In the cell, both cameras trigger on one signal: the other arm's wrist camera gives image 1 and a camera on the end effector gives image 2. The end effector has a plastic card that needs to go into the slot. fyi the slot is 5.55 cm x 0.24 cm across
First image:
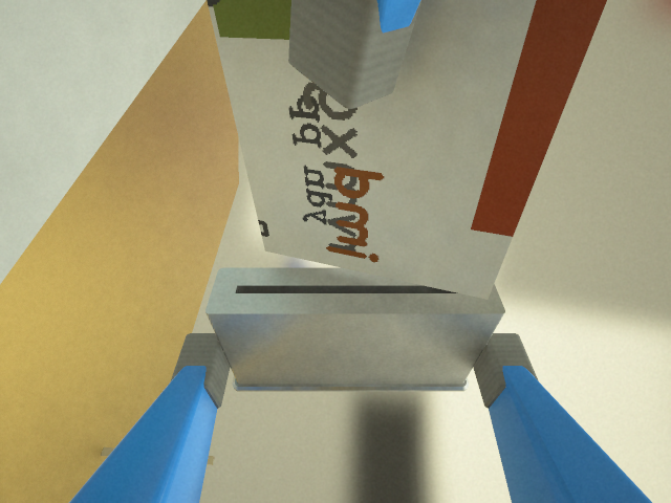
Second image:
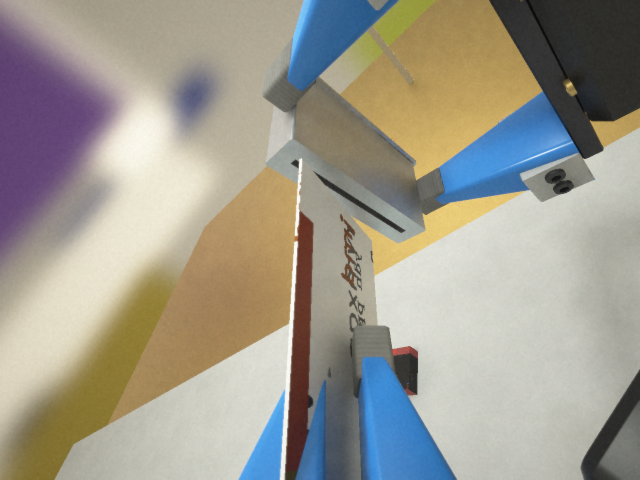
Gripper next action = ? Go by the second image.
Tilt the plastic card's tail end 3° towards the camera, pivoting on its tip. Turn it 19° counterclockwise, as seen from its tail end. Shift the plastic card 4.8 mm right. Then guide it straight in.

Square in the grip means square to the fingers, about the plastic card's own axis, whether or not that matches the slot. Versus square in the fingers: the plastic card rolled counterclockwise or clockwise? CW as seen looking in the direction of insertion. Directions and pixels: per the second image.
Counterclockwise

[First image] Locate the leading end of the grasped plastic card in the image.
(367, 272)

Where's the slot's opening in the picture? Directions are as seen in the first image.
(354, 289)

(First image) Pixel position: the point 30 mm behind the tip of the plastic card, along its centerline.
(371, 156)

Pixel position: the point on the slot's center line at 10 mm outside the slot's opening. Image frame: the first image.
(356, 260)

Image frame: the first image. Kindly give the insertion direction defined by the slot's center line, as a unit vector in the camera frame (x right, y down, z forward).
[0.00, 0.71, 0.71]

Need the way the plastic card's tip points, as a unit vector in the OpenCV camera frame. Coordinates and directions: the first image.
[0.04, 0.74, 0.67]

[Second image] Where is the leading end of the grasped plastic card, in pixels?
(342, 206)

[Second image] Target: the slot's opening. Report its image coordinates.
(355, 201)

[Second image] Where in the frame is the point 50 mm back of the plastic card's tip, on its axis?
(345, 357)

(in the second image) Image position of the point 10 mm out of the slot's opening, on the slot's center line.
(356, 224)

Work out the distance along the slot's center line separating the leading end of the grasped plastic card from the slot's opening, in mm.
2.0 mm

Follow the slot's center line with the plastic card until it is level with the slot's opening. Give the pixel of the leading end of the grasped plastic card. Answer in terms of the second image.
(341, 202)

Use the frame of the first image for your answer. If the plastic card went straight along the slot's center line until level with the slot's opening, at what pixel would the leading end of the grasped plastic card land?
(366, 277)

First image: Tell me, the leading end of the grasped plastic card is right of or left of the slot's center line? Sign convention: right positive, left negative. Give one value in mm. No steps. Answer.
2.7

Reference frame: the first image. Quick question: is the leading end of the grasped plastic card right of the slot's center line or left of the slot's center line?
Right

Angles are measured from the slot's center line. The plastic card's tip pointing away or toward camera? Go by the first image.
toward

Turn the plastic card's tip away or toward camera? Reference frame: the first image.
away
